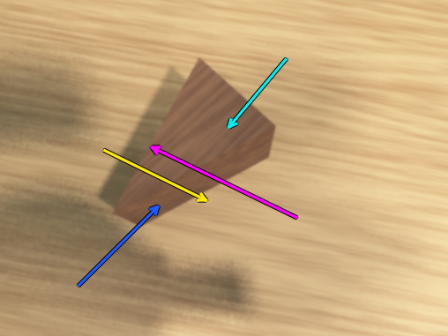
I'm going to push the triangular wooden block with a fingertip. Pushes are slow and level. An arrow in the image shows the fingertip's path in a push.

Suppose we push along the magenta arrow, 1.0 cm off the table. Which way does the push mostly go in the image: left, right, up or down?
left

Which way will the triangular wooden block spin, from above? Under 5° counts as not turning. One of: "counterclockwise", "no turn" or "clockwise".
clockwise
